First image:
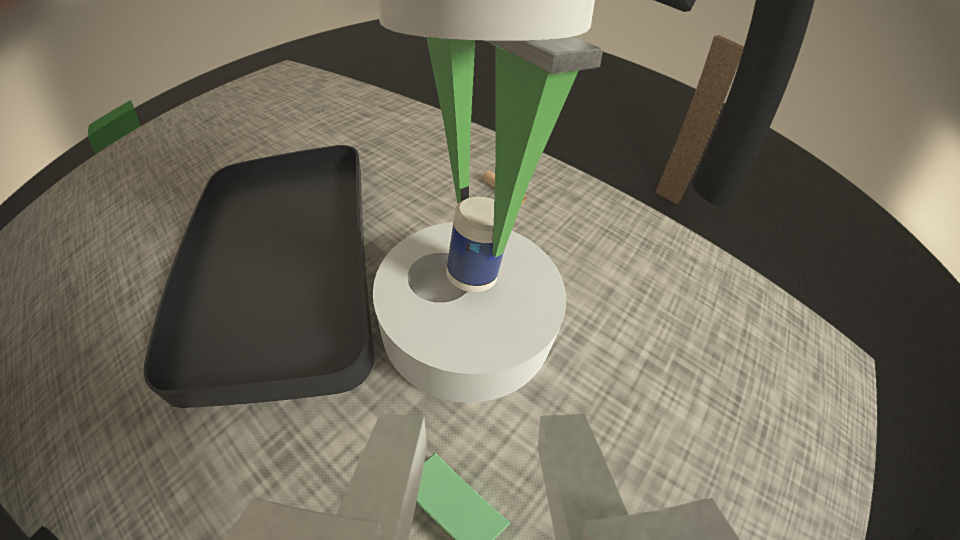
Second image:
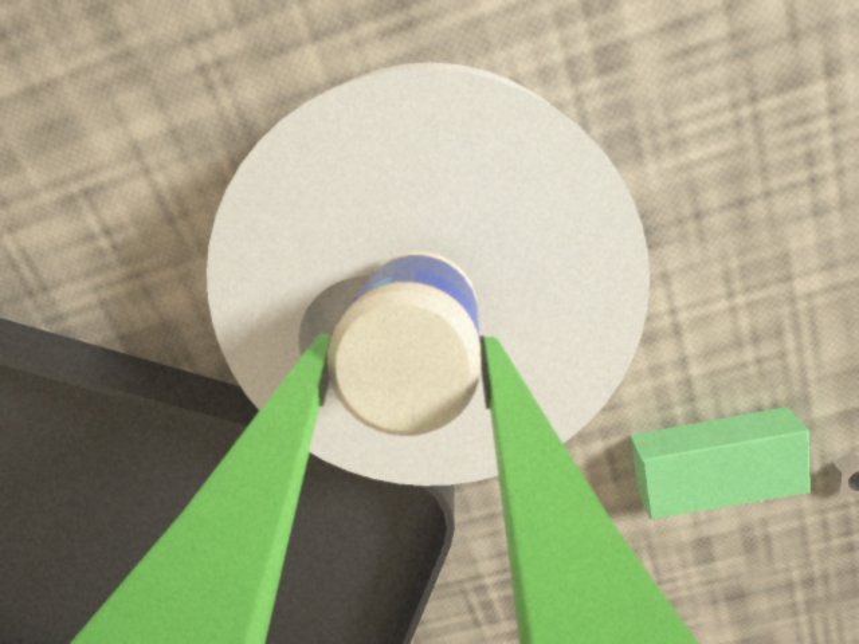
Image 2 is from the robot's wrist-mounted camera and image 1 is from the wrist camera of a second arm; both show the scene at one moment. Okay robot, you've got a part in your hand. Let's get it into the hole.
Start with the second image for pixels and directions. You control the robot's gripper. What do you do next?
Tilt the part's rear end 3° right and 7° away from the camera, pivoting on its leading end. Shift the part 10.1 mm left and 14.9 mm away from the camera. Then slide it straight in.
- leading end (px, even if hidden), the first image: (471, 276)
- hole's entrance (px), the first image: (440, 276)
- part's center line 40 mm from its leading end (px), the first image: (483, 217)
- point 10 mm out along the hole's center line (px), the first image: (440, 264)
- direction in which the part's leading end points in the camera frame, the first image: [-0.17, 0.73, 0.66]
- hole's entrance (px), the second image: (371, 345)
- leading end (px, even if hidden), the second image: (419, 307)
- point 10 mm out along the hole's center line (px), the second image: (367, 362)
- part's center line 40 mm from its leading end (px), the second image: (404, 361)
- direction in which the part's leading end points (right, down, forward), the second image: [0.05, -0.27, 0.96]
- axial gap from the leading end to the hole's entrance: 5.8 mm
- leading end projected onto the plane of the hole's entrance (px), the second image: (420, 299)
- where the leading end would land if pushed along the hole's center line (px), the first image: (470, 282)
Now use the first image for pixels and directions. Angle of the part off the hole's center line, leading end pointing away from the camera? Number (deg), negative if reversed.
-5
